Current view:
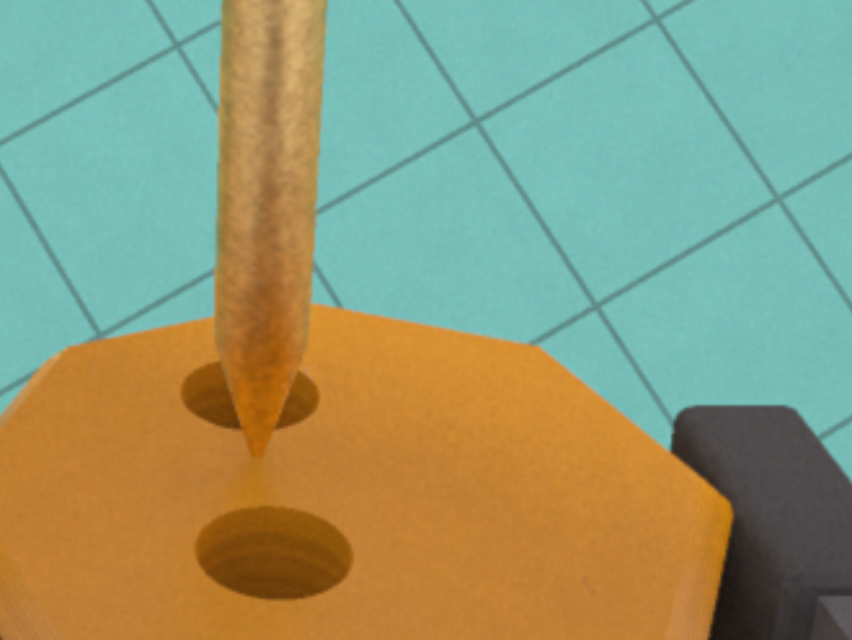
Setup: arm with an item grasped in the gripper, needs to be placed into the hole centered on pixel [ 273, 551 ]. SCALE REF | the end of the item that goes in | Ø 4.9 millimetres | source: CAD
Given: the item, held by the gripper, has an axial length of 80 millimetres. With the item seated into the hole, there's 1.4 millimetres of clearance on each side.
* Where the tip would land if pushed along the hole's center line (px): (256, 456)
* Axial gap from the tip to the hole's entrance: 0 mm
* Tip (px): (256, 454)

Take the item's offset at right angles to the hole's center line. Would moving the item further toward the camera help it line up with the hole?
Yes

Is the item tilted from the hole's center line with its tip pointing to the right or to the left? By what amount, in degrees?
Right, 0.7 deg

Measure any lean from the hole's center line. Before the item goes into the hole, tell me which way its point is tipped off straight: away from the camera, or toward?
Away
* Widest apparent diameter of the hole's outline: 159 px
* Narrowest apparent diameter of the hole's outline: 93 px
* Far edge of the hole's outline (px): (275, 506)
